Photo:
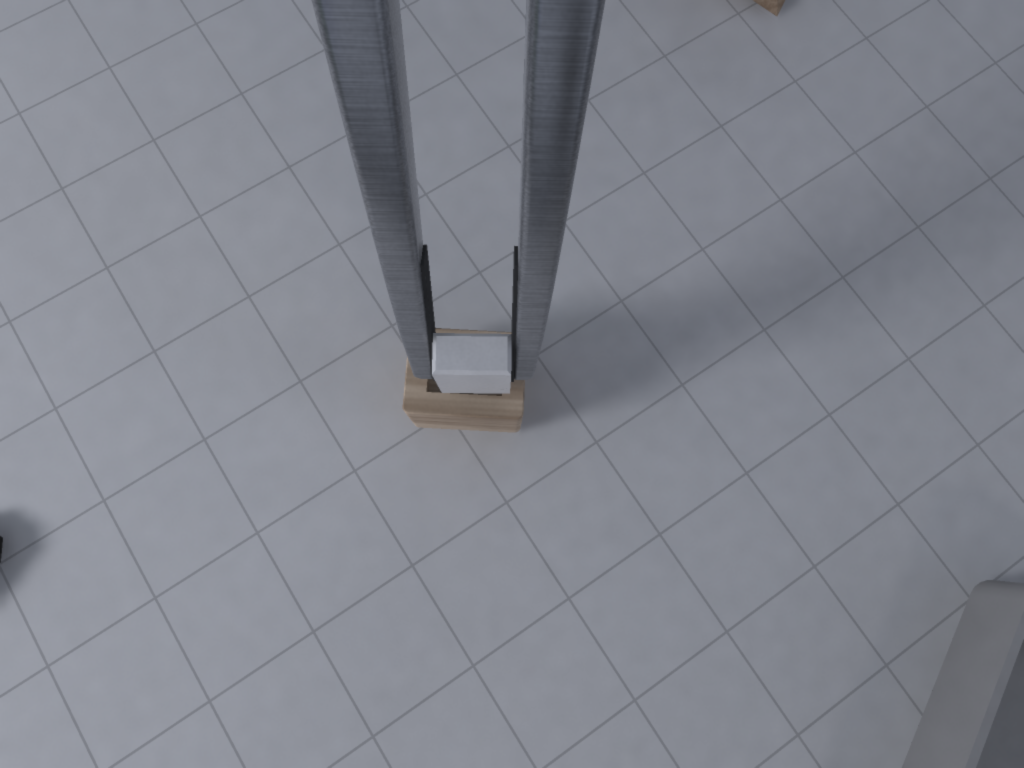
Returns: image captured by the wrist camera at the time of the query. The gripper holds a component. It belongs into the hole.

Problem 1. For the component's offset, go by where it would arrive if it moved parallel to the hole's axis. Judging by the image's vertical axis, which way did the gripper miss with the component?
Down

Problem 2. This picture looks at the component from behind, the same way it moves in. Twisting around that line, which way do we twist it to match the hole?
Clockwise.

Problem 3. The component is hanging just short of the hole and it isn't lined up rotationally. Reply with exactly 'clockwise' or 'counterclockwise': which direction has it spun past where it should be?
counterclockwise

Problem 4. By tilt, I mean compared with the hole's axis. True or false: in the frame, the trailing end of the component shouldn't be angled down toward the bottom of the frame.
True

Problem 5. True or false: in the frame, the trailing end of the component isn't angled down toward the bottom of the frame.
False

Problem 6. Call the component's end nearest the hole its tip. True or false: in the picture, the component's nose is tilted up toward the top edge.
True

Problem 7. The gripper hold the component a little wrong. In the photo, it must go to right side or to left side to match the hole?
Left side

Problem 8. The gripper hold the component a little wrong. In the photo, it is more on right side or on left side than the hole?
Right side

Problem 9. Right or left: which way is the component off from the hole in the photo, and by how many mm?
Right, 3.2 mm
